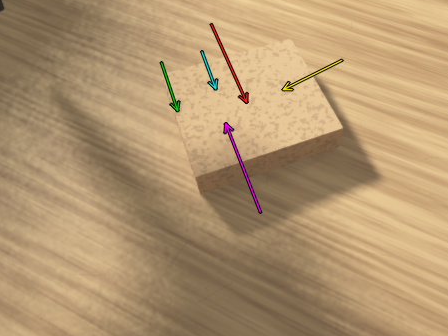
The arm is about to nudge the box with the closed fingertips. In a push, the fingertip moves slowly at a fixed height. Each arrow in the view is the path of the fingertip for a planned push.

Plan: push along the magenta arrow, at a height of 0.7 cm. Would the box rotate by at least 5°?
Yes.
